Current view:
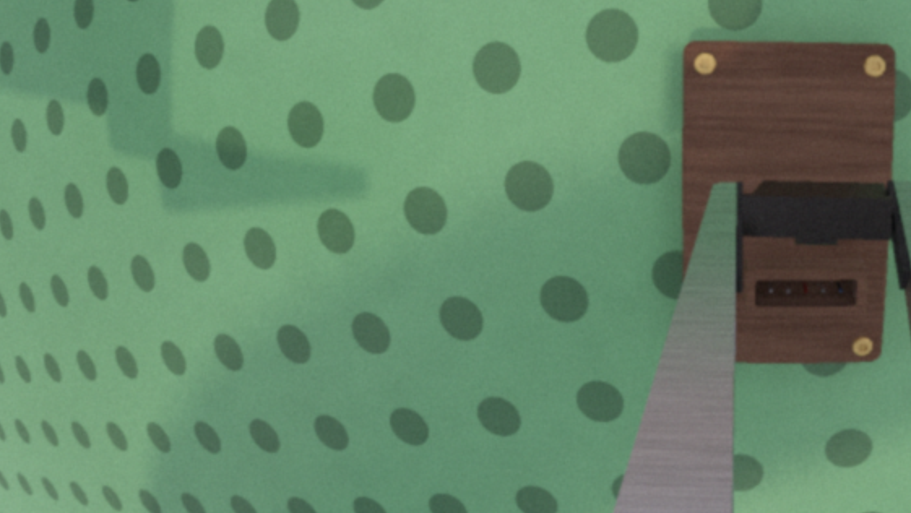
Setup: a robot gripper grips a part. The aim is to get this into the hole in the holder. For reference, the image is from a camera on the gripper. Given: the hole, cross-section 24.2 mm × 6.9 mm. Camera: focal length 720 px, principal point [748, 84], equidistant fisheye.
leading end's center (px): [822, 198]
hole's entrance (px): [806, 293]
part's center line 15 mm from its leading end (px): [817, 214]
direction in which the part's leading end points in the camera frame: [0.16, -0.03, 0.99]
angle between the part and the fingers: 39°
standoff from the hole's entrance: 25.3 mm
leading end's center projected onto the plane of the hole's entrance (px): [811, 174]
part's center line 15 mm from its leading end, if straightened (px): [831, 216]
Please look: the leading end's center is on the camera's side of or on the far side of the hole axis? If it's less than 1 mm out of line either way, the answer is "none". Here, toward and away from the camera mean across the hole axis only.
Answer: camera's side
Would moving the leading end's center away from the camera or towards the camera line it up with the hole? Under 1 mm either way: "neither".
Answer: away
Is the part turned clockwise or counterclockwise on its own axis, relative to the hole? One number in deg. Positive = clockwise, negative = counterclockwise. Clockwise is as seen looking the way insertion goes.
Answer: -1
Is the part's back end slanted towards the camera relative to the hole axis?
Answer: yes
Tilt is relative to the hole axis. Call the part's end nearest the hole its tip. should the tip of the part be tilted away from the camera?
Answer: no
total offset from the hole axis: 29.0 mm
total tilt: 9°
